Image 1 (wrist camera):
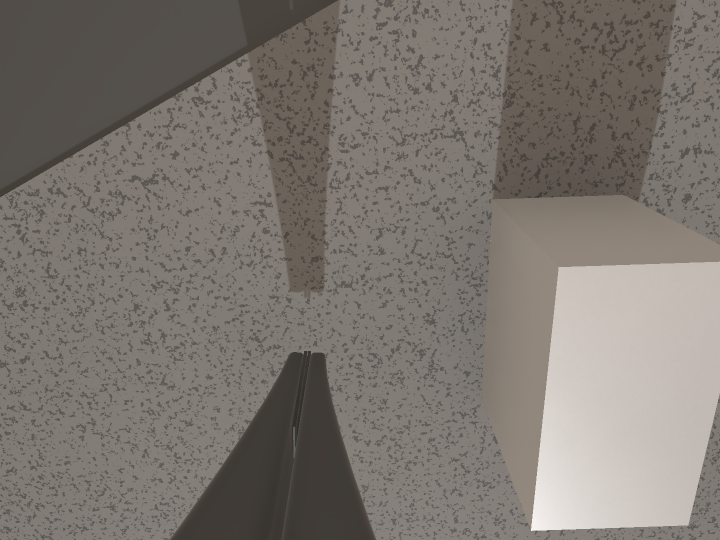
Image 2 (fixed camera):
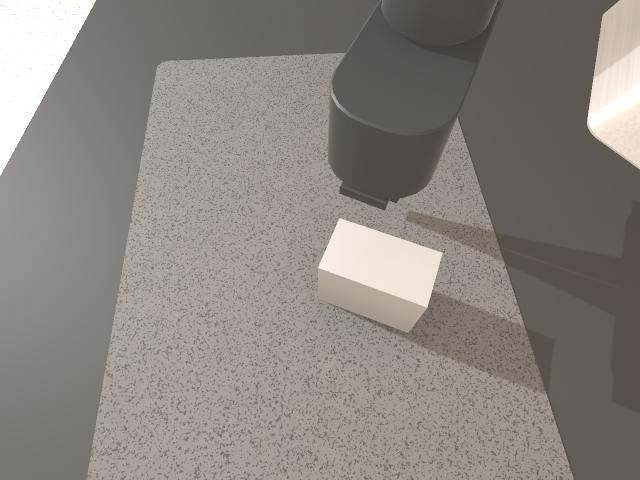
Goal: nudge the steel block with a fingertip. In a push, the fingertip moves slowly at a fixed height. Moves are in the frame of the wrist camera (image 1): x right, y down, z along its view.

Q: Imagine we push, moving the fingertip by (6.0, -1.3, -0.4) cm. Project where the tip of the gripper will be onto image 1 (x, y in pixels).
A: (549, 332)

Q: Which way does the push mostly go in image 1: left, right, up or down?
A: right

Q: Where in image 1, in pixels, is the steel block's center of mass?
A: (581, 347)

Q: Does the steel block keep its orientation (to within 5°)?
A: Yes

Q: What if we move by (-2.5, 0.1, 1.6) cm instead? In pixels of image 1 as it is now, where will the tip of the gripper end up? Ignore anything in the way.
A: (224, 375)

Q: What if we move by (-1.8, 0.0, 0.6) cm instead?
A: (242, 377)
